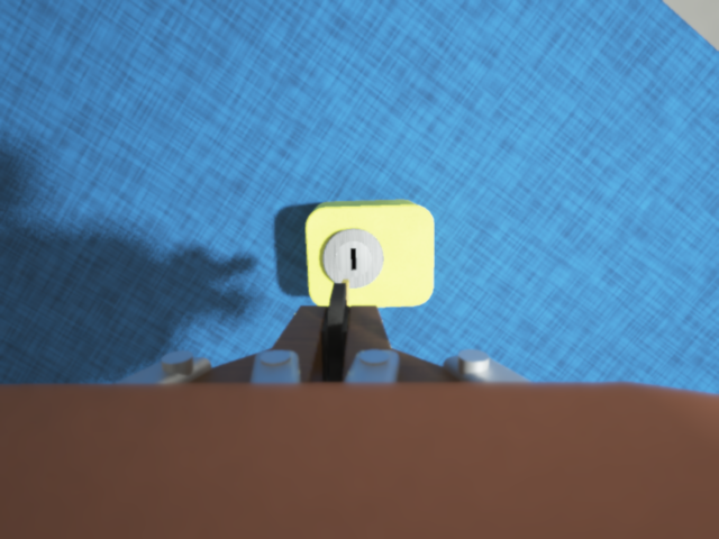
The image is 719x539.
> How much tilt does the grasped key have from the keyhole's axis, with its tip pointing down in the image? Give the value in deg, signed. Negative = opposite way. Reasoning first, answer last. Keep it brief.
Tip at (346, 284)
50 mm back along its center line: (336, 351)
If it were straight, that would be at (346, 345)
The difference has a component of 5.9 px down in the image
At about 4.47 px/mm, that's 5.9 / 4.47 = 1.3 mm
Its rear end leans asin(1.3 / 50) = 1° that way, so its tip points up in the image
Answer: -1
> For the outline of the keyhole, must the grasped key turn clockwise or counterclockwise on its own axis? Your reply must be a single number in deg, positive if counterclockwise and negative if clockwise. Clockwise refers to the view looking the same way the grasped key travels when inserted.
1
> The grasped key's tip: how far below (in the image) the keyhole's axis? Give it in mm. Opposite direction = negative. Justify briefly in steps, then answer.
Tip at (346, 284), keyhole at (353, 259)
Gap along the axis ≈ 40.0 mm
Pushed straight in, it lands at (346, 259)
Its miss has a component of 0.1 px down in the image
Scale that way ≈ 2.39 px/mm
Offset = 0.1 / 2.39 = 0.0 mm
Answer: 0.0
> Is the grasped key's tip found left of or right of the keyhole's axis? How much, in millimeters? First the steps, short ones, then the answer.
Tip at (346, 284), keyhole at (353, 259)
Gap along the axis ≈ 40.0 mm
Pushed straight in, it lands at (346, 259)
Its miss has a component of 7.6 px left
Scale that way ≈ 2.44 px/mm
Offset = 7.6 / 2.44 = 3.1 mm
Answer: 3.1 mm left
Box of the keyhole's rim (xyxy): [350, 248, 356, 270]
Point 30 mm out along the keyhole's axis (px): (355, 276)
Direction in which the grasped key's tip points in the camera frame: [0.01, -0.23, 0.97]
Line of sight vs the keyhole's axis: 12°
